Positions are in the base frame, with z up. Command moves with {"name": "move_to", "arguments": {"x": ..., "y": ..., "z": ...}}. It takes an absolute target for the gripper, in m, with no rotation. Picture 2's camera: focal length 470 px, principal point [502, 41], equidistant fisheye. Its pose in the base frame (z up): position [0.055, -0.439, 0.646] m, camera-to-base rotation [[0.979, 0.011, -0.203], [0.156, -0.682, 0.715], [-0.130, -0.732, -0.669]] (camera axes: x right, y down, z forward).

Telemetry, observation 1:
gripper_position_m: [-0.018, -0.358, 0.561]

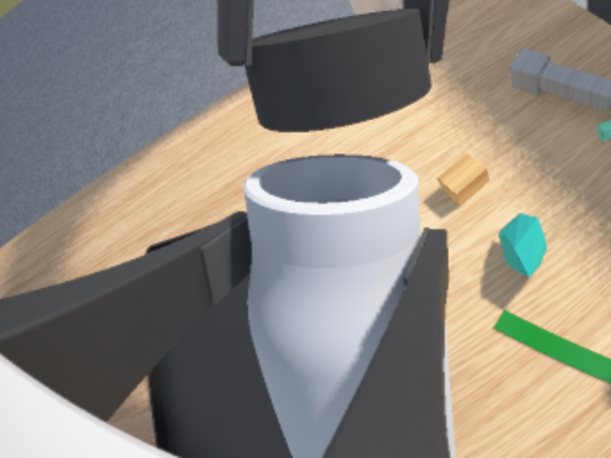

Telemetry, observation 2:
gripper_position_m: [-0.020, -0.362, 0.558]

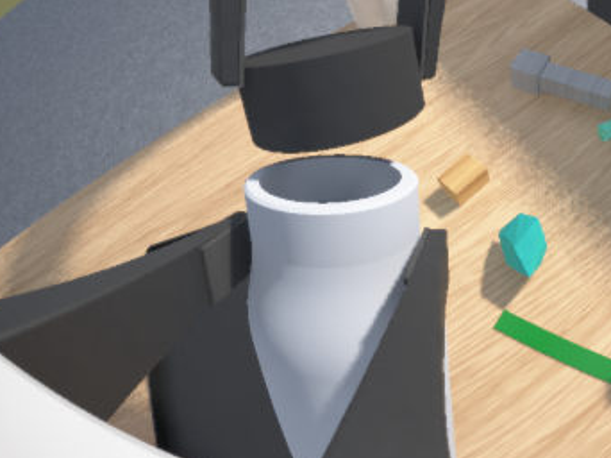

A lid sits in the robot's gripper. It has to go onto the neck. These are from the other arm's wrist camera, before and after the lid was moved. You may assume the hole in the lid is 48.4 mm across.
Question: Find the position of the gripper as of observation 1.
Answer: [-0.018, -0.358, 0.561]
